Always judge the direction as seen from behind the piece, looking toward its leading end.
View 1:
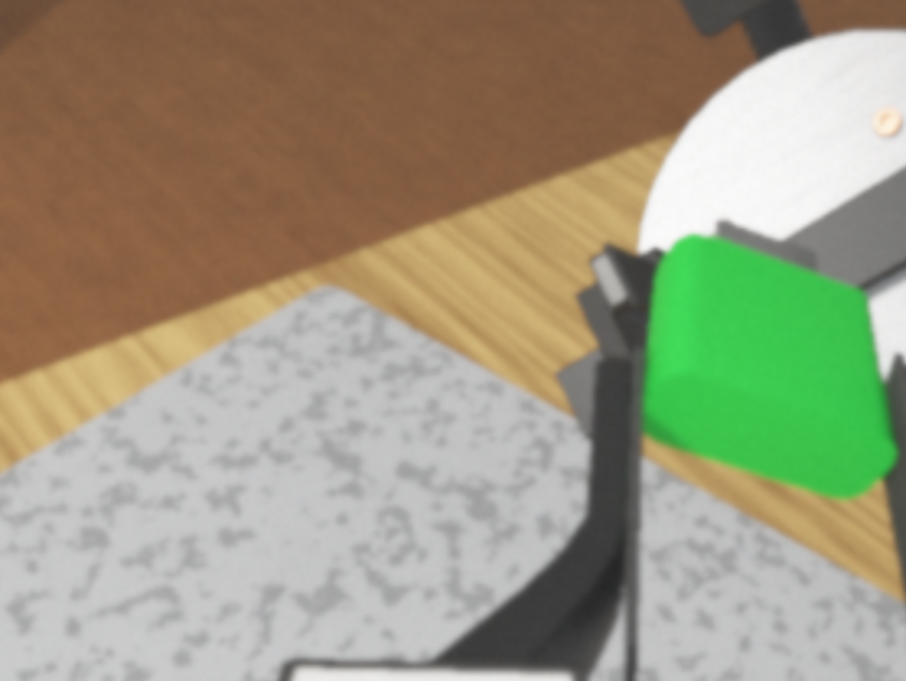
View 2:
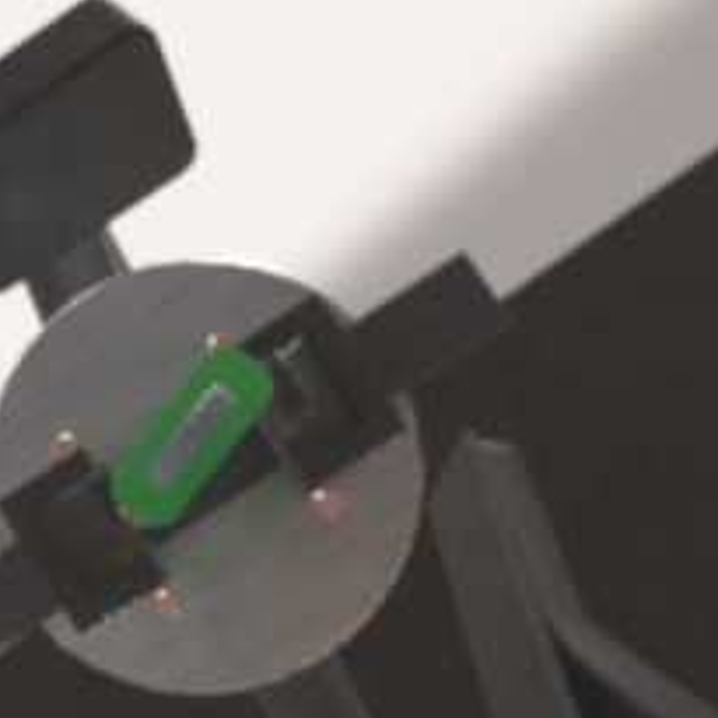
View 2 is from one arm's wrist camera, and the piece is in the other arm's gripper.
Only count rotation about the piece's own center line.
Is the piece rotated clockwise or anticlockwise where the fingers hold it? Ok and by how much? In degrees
Clockwise, 19.0 degrees
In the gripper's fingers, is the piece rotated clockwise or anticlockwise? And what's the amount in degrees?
Clockwise, 19.0 degrees
